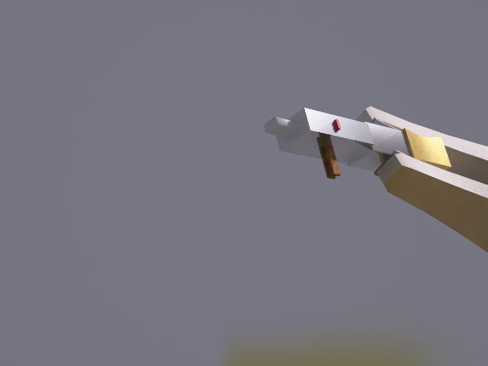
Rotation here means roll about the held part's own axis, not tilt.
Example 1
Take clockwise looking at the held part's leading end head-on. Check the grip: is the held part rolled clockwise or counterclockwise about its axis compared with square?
clockwise
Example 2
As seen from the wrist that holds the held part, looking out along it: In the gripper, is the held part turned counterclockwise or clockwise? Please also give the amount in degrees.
counterclockwise, 21°
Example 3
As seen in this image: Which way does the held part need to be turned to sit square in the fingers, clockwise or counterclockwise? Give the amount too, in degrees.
counterclockwise, 21°
